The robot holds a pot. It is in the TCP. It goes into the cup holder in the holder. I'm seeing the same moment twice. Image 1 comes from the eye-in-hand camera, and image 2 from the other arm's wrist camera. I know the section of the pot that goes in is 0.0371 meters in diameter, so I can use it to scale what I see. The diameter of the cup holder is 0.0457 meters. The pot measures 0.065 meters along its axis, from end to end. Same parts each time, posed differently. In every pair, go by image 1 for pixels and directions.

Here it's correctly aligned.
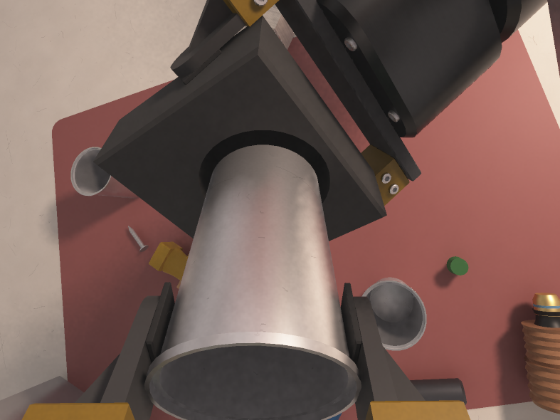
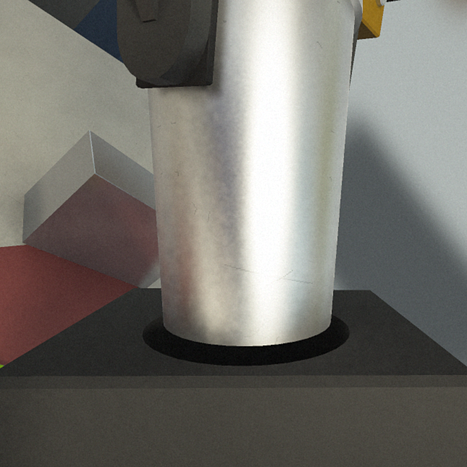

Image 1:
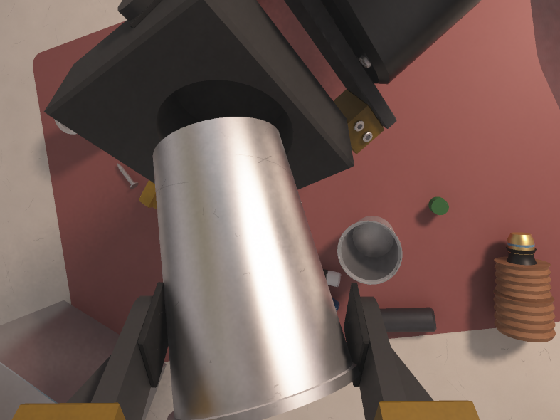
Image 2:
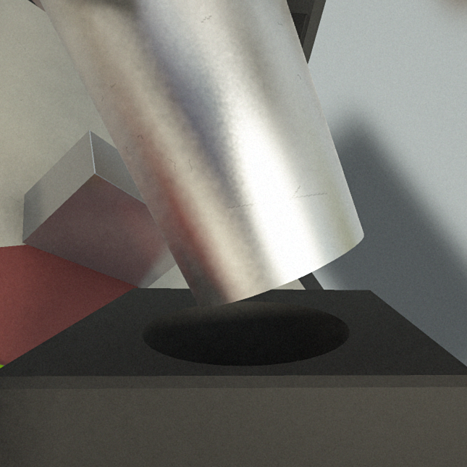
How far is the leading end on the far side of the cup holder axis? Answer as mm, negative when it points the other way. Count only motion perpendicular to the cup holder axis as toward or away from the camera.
-8.3
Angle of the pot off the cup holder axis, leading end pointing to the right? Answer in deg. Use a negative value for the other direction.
-18
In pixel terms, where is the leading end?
x=219, y=150
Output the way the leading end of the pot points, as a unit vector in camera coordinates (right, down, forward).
[-0.25, -0.90, 0.36]

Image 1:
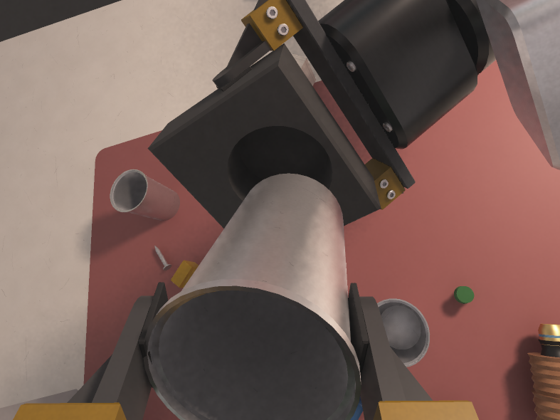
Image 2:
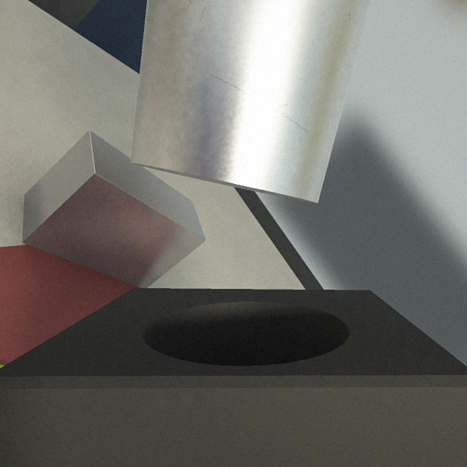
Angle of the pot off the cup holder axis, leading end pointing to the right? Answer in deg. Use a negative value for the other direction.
6
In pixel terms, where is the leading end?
x=291, y=220
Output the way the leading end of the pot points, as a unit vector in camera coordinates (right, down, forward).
[0.14, -0.35, 0.92]

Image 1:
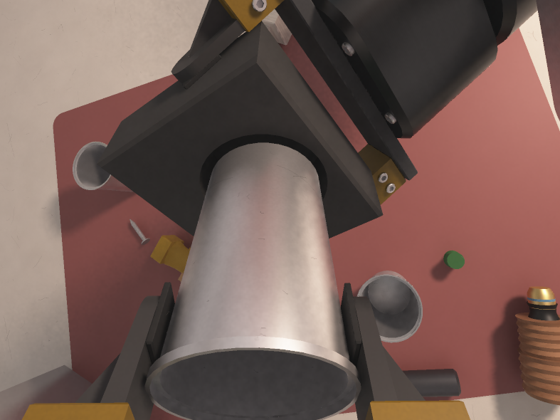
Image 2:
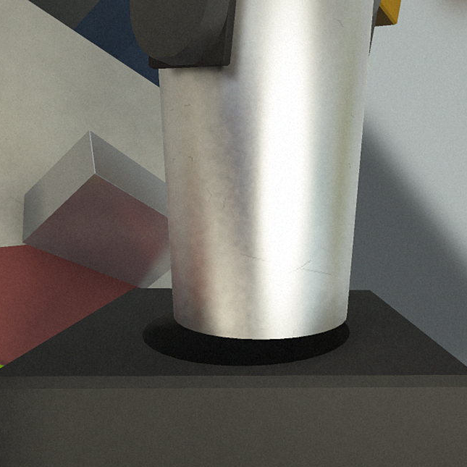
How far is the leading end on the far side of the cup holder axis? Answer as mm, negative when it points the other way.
-4.0
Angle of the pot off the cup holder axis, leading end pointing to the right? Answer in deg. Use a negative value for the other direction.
0
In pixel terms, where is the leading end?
x=265, y=186
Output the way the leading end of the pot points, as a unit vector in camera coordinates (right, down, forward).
[-0.01, -0.64, 0.76]
